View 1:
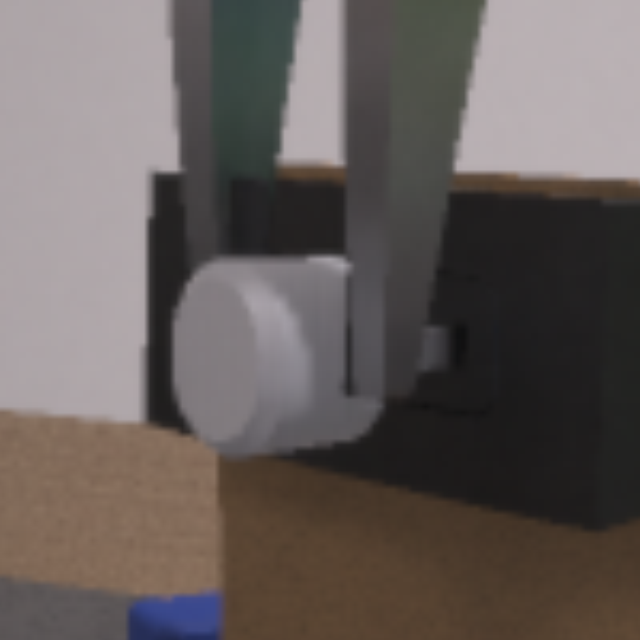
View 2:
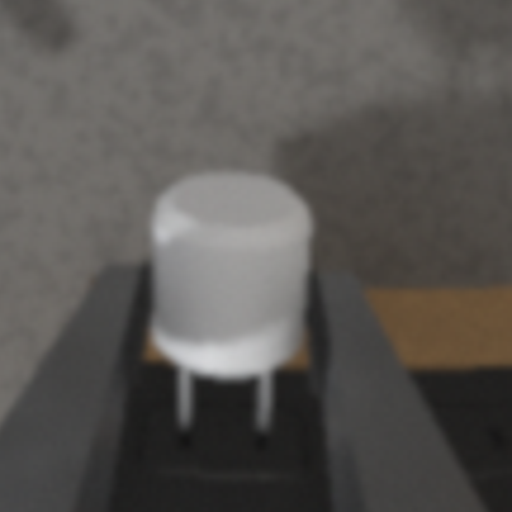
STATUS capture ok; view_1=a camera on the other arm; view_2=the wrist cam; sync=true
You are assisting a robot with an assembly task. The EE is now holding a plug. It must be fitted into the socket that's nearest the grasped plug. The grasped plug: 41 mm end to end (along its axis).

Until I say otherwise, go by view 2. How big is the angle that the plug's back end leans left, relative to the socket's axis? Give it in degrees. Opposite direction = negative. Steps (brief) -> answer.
Tip at (224, 422)
30 mm back along its center line: (230, 265)
If it were straight, that would be at (229, 265)
The difference has a component of 1.0 px right
At about 6.45 px/mm, that's 1.0 / 6.45 = 0.2 mm
Its back end leans asin(0.2 / 30) = 0° that way
=> 0
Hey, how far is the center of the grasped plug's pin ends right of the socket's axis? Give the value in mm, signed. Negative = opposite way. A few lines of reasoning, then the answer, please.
Tip at (224, 422), socket at (223, 438)
Gap along the axis ≈ 3.4 mm
Pushed straight in, it lands at (223, 438)
Its miss has a component of 0.1 px right
Scale that way ≈ 6.02 px/mm
Offset = 0.1 / 6.02 = 0.0 mm
=> 0.0
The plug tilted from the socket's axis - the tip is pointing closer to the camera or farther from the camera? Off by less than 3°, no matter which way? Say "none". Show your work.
Tip at (224, 422)
30 mm back along its center line: (230, 265)
If it were straight, that would be at (229, 265)
The difference has a component of 0.2 px closer to the camera
At about 2.71 px/mm, that's 0.2 / 2.71 = 0.1 mm
Its back end leans asin(0.1 / 30) = 0° that way
=> none
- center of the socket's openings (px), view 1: (430, 340)
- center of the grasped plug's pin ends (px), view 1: (416, 342)
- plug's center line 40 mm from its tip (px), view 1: (221, 359)
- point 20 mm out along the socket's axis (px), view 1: (341, 349)
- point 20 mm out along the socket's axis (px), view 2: (226, 338)
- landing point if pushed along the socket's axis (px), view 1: (430, 340)
